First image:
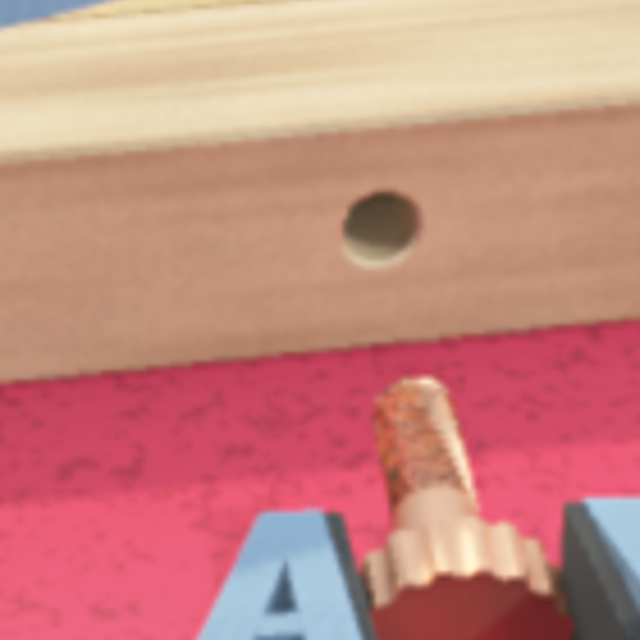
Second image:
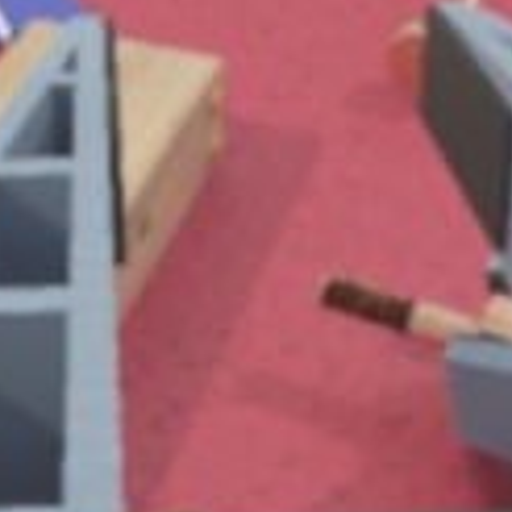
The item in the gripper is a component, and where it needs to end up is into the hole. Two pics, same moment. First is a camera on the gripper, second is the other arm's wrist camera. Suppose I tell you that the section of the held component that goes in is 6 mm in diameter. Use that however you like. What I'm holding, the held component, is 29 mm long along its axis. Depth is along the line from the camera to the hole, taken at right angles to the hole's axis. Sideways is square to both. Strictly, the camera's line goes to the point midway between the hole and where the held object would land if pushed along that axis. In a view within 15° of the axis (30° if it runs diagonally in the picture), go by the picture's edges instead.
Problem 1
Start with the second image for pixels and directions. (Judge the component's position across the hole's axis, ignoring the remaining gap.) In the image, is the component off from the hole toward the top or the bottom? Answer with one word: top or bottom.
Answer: bottom
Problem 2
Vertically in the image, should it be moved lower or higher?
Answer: Higher
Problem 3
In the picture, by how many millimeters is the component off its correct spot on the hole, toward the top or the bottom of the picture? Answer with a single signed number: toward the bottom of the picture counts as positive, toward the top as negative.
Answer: +1 mm
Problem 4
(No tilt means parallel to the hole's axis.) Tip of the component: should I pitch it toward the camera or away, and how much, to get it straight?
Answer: Toward, 5°
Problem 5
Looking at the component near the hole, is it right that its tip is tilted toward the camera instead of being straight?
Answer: No
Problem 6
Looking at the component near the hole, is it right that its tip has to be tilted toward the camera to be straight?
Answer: Yes
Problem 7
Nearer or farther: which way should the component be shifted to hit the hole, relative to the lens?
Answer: Farther
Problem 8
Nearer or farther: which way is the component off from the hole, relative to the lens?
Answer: Nearer
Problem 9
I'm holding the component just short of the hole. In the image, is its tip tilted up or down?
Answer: Up
